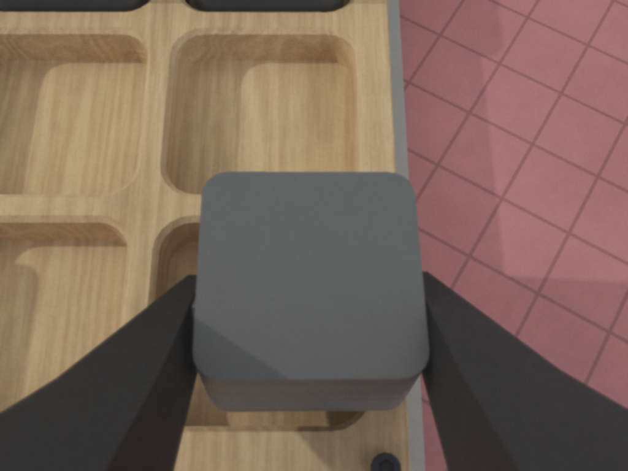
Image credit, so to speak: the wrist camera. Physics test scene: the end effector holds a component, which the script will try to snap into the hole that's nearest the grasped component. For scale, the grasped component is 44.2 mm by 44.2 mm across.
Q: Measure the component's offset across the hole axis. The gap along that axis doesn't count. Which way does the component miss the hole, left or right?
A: right
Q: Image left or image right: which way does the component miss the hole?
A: Image right
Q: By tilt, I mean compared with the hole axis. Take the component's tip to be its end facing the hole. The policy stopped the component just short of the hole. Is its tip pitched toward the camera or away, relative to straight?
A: Its tip is pitched toward the camera.
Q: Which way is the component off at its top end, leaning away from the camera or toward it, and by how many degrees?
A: Away from the camera, 3°
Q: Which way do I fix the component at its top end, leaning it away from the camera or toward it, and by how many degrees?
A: Toward the camera, 3°
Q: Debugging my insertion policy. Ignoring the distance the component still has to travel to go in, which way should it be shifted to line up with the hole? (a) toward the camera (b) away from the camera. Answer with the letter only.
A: b
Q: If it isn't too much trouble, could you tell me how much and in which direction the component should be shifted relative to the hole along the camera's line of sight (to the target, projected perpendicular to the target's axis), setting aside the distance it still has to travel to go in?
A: 2 mm away from the camera
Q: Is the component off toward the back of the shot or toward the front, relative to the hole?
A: Toward the front
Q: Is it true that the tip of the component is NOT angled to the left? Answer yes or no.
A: no
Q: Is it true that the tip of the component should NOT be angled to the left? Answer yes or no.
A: yes
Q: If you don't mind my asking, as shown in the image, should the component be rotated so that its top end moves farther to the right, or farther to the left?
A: Its top end should move 2° farther to the left.
